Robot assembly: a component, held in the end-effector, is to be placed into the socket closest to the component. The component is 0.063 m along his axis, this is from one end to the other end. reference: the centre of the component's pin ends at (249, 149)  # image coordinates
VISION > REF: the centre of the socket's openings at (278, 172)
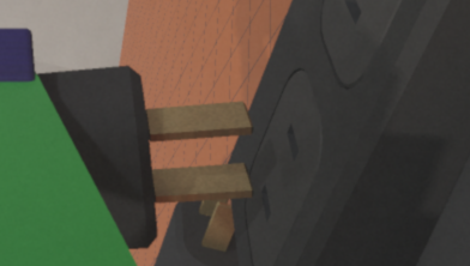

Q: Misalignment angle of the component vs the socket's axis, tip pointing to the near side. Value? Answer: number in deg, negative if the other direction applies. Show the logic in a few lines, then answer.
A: If it were straight, the component would be seen about 75° from end-on
It's seen about 82° from end-on
Its rear end leans 82 - 75 = 7° to the far side, so its tip points to the near side
Final answer: +7

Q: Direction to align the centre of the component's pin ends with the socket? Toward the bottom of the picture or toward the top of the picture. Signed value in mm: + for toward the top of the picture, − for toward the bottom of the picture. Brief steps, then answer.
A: Tip at (249, 149), socket at (278, 172)
Gap along the axis ≈ 5.0 mm
Pushed straight in, it lands at (281, 156)
Its miss has a component of 16.4 px toward the top of the picture
Scale that way ≈ 6.46 px/mm
Offset = 16.4 / 6.46 = 2.5 mm
Final answer: -2.5

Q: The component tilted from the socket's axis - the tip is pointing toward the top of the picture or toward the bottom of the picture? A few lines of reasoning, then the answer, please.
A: Tip at (249, 149)
20 mm back along its center line: (121, 158)
If it were straight, that would be at (124, 120)
The difference has a component of 38.1 px toward the bottom of the picture
At about 6.31 px/mm, that's 38.1 / 6.31 = 6.0 mm
Its rear end leans asin(6.0 / 20) = 17° that way, so its tip points toward the top of the picture
Final answer: Up
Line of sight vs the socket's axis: 73°
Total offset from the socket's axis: 2.5 mm
